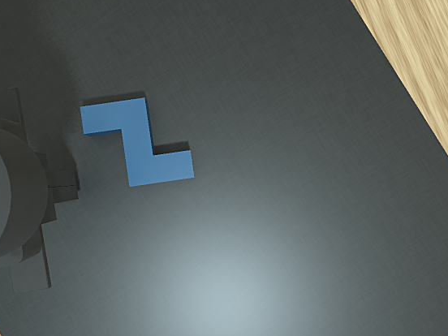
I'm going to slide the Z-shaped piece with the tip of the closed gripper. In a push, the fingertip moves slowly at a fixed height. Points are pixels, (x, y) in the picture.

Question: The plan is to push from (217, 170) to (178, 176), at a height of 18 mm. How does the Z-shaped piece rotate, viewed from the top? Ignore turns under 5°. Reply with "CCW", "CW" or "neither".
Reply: CW

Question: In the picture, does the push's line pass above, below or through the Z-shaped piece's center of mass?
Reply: Below it

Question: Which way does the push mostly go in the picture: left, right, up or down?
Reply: left
